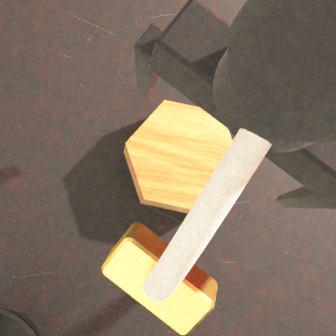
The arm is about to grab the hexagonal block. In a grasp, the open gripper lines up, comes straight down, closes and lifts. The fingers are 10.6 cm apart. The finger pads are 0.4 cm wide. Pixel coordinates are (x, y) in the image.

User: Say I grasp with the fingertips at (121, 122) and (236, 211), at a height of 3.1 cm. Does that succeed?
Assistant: Yes
